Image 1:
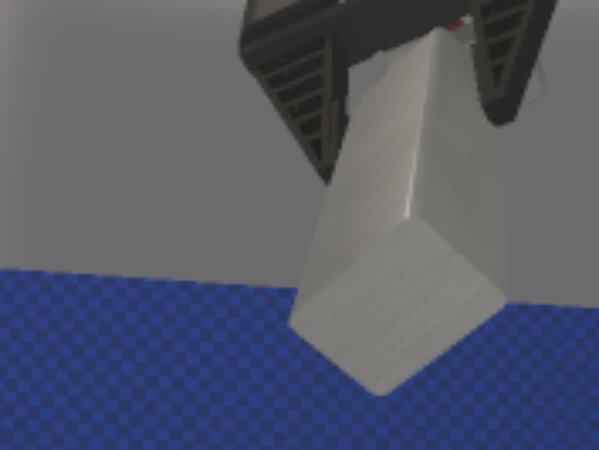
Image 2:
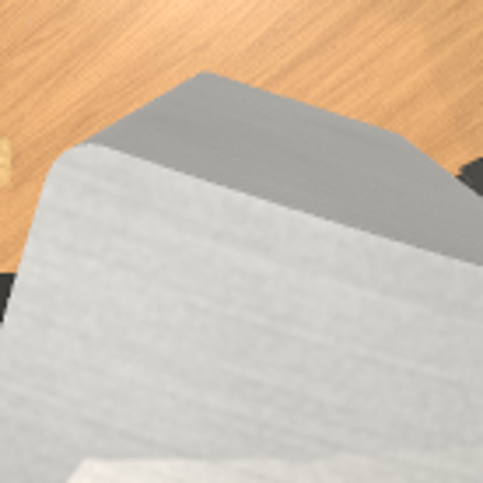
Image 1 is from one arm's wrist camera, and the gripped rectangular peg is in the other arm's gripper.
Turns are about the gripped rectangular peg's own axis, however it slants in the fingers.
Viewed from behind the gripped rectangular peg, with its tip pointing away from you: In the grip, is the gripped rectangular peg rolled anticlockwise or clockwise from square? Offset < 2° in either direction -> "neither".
clockwise

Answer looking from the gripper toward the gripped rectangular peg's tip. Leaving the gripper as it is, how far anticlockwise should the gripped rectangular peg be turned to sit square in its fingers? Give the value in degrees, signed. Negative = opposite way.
20.1

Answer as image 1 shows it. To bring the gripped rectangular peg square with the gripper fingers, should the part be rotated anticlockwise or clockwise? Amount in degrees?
clockwise, 20.1°

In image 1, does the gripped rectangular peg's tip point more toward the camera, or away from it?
toward

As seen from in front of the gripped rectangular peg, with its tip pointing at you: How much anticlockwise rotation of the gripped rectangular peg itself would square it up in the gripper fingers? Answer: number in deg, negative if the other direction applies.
-20.1
